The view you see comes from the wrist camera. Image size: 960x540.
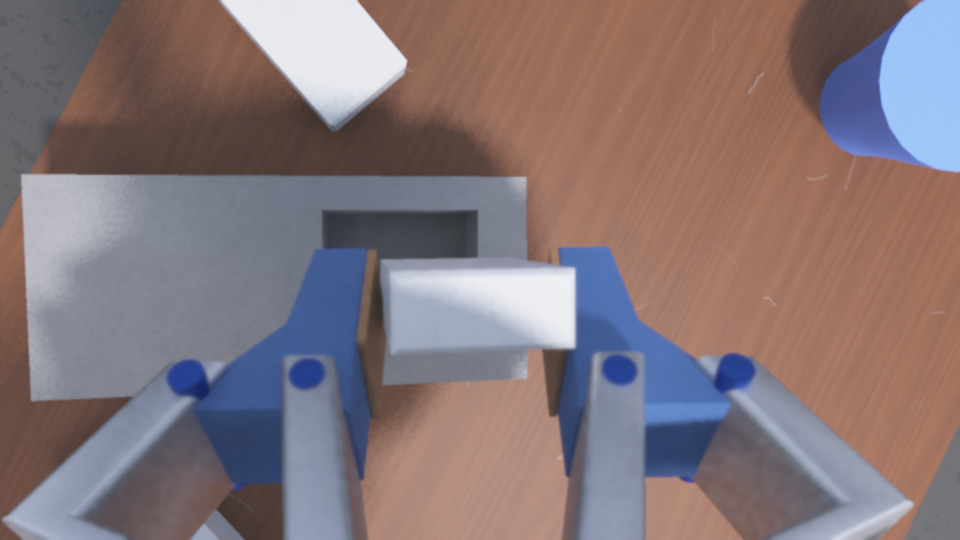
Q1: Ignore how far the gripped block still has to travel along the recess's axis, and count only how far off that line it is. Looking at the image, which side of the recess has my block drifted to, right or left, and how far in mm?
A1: Right, 7.2 mm
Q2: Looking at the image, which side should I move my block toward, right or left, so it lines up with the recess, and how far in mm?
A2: Left, 7.2 mm
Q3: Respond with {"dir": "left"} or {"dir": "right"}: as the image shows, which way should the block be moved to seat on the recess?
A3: {"dir": "left"}
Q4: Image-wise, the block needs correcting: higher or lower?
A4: Higher
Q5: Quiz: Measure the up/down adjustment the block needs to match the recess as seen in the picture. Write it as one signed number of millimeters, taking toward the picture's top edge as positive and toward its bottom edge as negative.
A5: +5.5 mm
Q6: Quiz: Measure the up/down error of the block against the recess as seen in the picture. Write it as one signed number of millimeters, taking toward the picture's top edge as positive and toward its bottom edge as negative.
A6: -5.5 mm
